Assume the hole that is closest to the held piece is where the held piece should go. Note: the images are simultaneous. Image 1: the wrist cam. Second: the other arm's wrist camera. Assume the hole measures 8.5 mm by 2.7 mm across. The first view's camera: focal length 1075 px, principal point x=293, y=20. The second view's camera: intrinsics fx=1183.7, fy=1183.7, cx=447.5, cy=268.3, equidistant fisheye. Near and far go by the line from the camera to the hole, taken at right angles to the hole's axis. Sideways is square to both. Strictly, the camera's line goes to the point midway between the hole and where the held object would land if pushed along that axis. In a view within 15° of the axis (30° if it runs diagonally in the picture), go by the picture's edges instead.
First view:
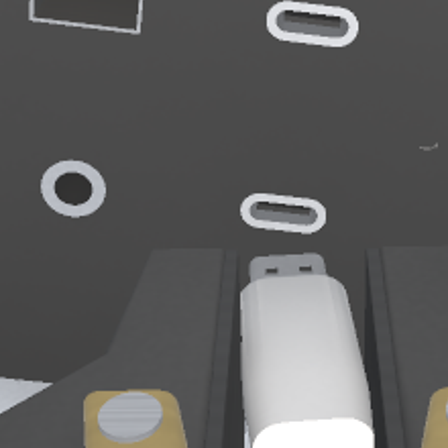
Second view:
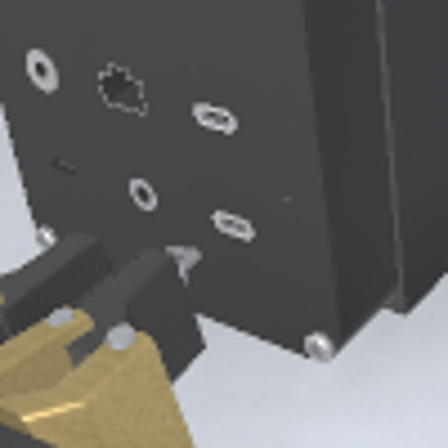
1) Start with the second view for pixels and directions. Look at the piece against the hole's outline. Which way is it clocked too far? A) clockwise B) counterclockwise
B
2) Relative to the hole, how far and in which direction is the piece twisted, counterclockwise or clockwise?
It's twisted 8.5° counterclockwise.
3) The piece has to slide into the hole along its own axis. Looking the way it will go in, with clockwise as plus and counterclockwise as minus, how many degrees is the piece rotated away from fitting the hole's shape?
-8.5°
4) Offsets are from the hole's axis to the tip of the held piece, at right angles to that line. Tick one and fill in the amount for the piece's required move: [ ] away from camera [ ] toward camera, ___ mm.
Away from camera, 2 mm
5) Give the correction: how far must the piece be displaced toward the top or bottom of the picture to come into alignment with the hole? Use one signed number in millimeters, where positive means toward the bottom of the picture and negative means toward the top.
+2 mm
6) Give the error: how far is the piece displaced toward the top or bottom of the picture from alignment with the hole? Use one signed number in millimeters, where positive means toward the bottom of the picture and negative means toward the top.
-2 mm
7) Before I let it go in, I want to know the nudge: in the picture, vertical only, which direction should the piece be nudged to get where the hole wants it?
Down
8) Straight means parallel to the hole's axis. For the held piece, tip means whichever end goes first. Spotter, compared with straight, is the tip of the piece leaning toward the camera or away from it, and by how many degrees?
Away from the camera, 5.2°
